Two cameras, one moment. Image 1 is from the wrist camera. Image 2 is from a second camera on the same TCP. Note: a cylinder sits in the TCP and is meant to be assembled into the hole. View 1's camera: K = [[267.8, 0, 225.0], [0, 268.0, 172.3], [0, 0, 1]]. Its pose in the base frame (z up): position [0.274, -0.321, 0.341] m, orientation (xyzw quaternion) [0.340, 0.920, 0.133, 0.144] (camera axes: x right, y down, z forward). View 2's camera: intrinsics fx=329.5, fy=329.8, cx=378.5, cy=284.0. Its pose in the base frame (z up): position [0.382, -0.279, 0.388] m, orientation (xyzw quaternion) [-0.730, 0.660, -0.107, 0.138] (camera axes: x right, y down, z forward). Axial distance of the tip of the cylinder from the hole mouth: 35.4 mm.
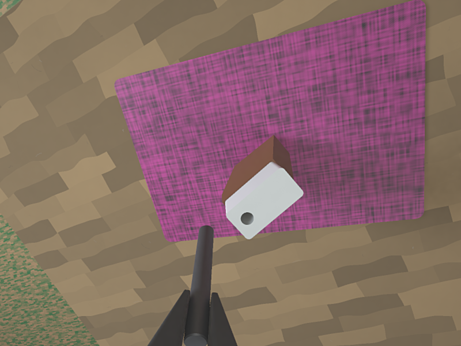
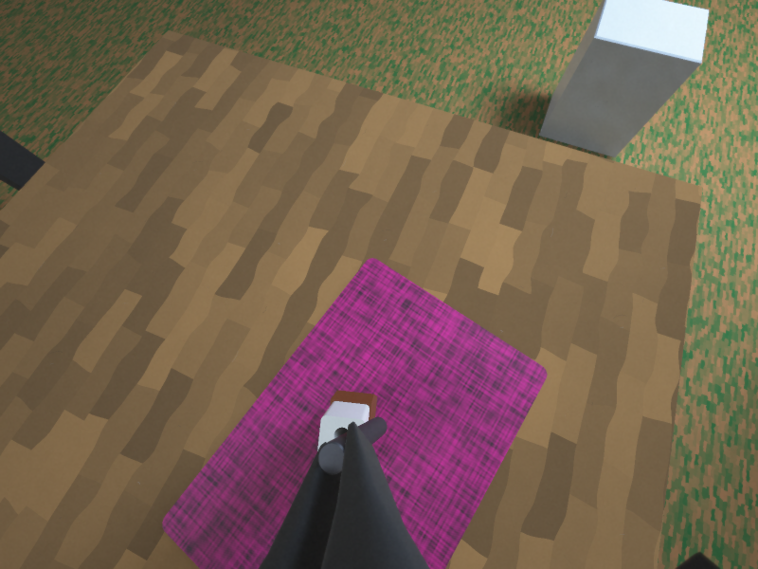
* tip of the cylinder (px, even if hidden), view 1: (206, 231)
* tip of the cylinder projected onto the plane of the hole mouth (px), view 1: (208, 213)
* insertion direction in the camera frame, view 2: [0.05, 0.08, 1.00]
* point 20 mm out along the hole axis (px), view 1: (250, 228)
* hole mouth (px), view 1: (247, 218)
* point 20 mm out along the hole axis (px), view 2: (336, 448)
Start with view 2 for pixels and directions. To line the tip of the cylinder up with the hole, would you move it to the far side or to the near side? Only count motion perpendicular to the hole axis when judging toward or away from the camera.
far side
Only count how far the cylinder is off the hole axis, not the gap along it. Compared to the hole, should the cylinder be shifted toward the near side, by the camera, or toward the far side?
Toward the far side, 25.2 mm.
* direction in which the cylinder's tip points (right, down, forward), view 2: [0.20, 0.27, 0.94]
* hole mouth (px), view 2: (342, 435)
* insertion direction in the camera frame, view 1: [-0.02, -0.18, 0.98]
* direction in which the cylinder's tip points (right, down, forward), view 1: [-0.01, -0.41, 0.91]
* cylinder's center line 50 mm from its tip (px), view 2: (353, 443)
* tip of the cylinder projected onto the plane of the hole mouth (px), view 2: (381, 408)
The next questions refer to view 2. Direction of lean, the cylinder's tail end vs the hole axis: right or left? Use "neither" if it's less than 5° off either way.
left
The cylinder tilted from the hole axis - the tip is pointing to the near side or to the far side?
far side
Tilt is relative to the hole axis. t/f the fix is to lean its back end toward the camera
false
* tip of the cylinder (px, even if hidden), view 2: (378, 426)
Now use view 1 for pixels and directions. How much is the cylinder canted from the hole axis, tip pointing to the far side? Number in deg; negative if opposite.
-14
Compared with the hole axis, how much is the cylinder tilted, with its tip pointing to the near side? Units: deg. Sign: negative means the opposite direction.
+14
